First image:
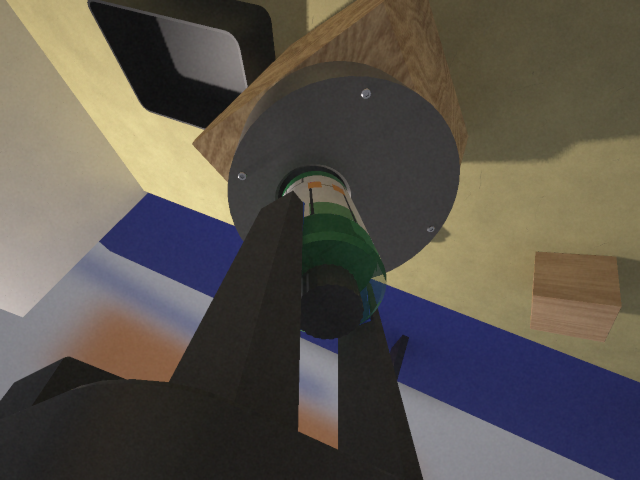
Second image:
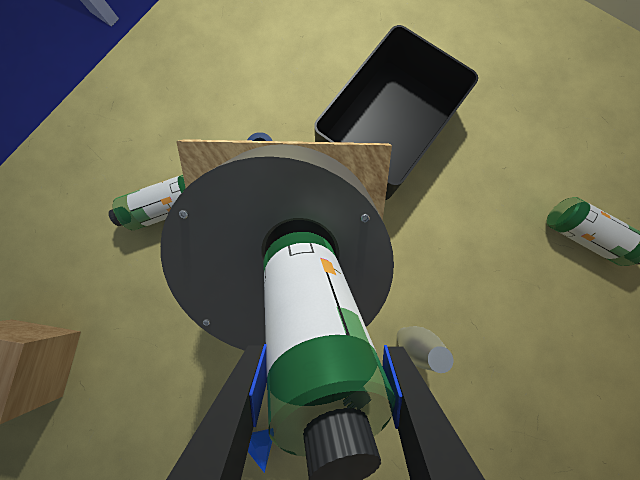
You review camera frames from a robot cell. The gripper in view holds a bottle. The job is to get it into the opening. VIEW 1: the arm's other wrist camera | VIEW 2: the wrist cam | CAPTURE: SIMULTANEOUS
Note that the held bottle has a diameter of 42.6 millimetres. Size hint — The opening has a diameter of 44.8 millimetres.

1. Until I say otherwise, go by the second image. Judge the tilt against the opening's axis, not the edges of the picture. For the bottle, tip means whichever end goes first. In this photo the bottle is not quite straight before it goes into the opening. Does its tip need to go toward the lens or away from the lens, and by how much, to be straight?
Away from the lens, 3°
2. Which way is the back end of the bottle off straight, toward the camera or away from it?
Away from the camera, by 3°.
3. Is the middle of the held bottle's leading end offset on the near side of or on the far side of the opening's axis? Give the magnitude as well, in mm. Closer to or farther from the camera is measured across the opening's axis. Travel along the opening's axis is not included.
1.1 mm to the far side
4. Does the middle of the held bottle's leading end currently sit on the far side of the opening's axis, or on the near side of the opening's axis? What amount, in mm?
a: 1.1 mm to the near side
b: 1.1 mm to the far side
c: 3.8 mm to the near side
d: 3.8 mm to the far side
b
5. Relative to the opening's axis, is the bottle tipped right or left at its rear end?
right
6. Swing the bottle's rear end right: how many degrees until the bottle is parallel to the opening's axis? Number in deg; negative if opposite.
-13
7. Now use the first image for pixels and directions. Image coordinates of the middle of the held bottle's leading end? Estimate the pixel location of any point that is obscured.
(315, 204)
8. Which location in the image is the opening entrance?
(313, 200)
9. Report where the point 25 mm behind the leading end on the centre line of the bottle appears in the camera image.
(317, 218)
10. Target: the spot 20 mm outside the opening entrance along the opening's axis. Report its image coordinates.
(315, 217)
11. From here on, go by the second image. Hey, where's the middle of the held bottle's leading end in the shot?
(299, 260)
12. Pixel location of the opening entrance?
(300, 254)
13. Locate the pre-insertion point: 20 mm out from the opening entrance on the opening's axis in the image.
(297, 271)
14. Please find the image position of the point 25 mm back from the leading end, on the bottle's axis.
(305, 287)
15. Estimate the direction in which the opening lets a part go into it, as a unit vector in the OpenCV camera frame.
[0.02, -0.44, 0.90]
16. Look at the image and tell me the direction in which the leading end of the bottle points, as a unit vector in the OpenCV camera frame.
[-0.19, -0.51, 0.84]
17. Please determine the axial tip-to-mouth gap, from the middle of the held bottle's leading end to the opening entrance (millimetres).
6.1
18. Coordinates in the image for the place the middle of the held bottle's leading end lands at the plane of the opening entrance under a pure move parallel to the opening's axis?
(300, 255)
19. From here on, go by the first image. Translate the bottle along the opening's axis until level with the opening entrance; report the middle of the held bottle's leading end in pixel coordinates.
(314, 199)
